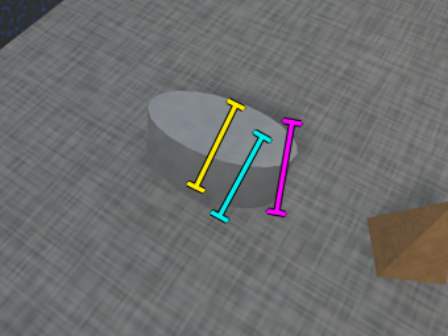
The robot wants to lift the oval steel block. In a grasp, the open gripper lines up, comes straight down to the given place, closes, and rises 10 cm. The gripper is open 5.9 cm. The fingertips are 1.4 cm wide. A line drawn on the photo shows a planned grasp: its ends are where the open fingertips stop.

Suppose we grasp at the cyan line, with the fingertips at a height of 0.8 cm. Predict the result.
It's held firmly, and lifts cleanly.
